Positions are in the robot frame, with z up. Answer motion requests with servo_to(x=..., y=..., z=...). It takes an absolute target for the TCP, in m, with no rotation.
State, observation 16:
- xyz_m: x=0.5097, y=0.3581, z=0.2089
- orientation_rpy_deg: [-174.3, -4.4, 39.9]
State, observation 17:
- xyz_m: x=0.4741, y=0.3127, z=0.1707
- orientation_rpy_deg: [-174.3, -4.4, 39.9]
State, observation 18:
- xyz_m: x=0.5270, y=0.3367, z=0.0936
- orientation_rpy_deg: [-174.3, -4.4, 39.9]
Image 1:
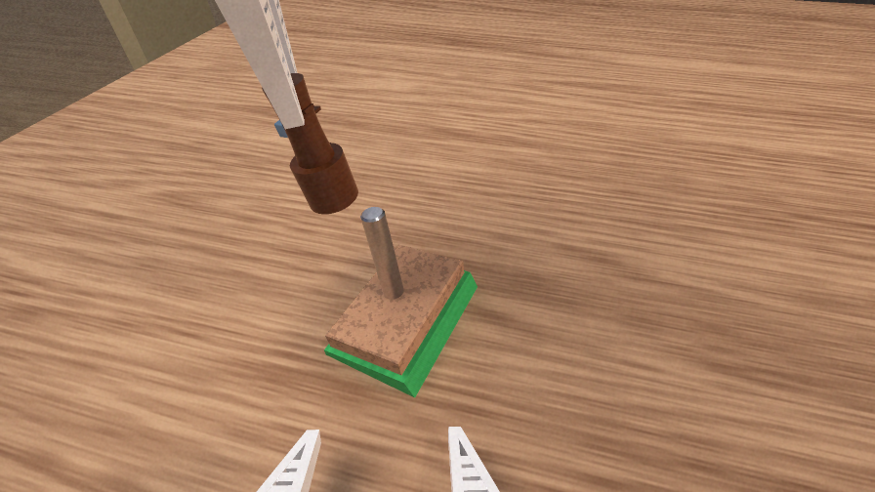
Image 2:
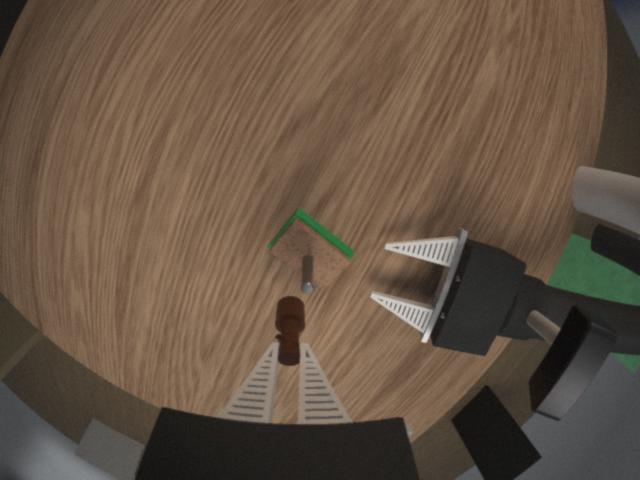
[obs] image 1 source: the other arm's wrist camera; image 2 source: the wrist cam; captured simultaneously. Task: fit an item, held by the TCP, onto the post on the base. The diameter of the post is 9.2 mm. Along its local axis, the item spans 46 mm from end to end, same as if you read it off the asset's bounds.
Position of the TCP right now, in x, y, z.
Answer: x=0.5270, y=0.3367, z=0.0936

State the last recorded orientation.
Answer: [-174.3, -4.4, 39.9]

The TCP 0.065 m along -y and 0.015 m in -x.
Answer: servo_to(x=0.5120, y=0.2717, z=0.0936)
